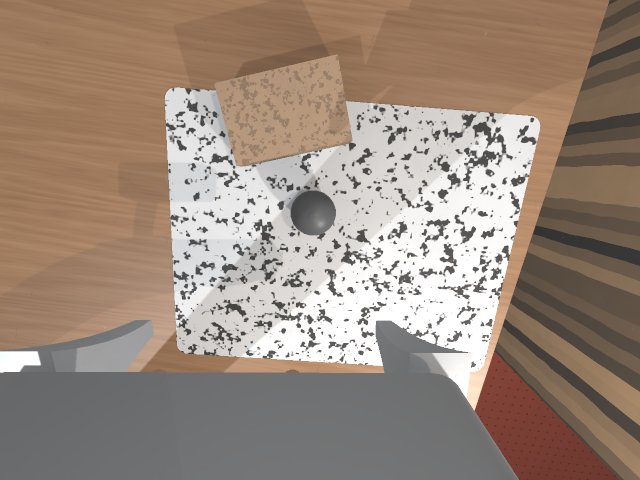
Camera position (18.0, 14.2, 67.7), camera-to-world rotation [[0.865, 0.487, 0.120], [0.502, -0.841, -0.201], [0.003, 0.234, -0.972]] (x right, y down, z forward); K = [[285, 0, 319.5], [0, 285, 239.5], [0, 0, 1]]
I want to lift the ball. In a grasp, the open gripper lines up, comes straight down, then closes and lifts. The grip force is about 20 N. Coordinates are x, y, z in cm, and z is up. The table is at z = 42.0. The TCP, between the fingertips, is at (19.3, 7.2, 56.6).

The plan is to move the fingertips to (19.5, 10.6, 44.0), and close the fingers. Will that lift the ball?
Yes.

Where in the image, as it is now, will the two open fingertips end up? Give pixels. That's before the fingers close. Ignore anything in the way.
(255, 217) and (370, 218)

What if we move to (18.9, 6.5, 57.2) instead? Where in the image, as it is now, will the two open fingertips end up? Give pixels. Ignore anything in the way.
(128, 343) and (361, 344)

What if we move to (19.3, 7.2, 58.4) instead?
(125, 352) and (384, 353)

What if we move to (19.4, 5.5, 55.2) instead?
(157, 339) and (353, 340)

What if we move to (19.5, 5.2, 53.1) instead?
(176, 324) and (347, 325)

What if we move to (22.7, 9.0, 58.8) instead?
(226, 364) and (493, 365)

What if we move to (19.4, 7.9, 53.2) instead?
(195, 286) and (373, 287)

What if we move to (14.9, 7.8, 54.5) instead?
(97, 254) and (298, 255)

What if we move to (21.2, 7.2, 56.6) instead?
(192, 347) and (411, 347)
